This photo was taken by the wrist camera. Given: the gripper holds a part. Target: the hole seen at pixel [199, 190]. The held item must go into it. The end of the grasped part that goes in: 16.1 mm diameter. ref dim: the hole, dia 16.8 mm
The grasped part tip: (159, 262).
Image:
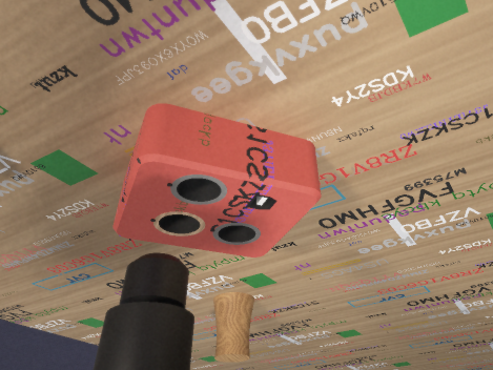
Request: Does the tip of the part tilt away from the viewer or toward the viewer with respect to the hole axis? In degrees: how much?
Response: Away, 1°
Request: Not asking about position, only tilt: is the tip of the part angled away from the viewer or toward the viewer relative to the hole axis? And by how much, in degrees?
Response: Away, 1°
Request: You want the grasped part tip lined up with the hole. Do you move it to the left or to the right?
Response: Right
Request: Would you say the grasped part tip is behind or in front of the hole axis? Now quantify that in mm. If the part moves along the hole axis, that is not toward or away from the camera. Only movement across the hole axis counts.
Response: In front, 26.0 mm
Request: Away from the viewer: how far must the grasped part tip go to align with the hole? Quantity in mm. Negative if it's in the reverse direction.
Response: 26.0
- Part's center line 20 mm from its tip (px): (146, 344)
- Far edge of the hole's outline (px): (197, 201)
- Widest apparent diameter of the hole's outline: 45 px
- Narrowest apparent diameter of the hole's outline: 23 px
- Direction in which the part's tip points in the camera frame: [-0.02, -0.73, 0.68]
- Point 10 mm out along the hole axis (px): (196, 214)
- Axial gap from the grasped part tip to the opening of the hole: 39.3 mm
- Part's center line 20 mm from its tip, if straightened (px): (147, 345)
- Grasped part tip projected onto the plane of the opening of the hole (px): (177, 145)
